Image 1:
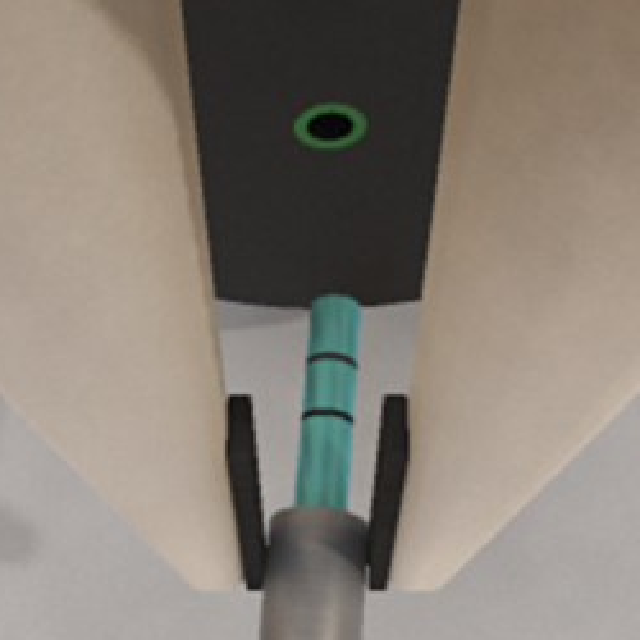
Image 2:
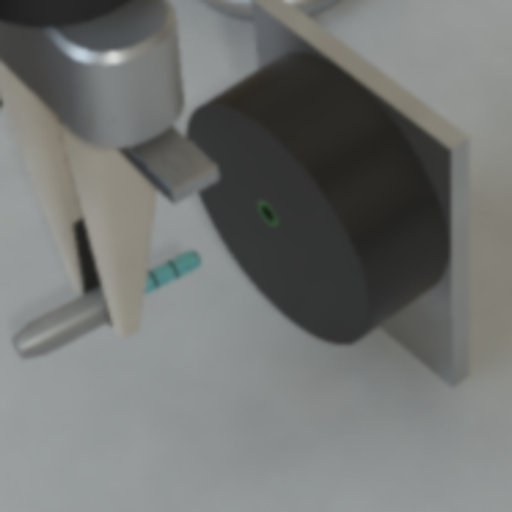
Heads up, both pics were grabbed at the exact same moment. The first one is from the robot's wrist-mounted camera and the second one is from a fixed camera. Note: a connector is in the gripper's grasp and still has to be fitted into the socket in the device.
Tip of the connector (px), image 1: (336, 302)
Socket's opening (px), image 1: (330, 126)
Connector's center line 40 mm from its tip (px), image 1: (312, 607)
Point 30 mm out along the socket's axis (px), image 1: (345, 311)
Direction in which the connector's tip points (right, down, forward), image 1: [0.08, -0.95, 0.31]
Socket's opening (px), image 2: (267, 213)
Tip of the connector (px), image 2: (197, 257)
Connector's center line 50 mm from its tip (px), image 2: (61, 326)
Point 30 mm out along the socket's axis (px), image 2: (196, 261)
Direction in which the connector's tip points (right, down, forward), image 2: [0.83, -0.44, 0.34]
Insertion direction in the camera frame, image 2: [0.75, -0.53, 0.40]
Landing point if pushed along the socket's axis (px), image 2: (265, 211)
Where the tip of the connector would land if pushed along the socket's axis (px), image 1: (323, 126)

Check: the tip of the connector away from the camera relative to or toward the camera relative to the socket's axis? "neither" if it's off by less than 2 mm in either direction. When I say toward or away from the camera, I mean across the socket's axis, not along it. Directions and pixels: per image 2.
neither

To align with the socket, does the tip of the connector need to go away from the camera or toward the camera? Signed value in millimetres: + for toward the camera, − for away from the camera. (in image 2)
0.5

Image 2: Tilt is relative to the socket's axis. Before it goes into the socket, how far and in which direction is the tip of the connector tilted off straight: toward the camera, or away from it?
4° toward the camera

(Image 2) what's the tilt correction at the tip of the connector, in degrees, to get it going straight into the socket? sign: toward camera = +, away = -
-4°

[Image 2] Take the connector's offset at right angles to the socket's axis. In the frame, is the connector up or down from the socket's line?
It's up from the line in the frame.
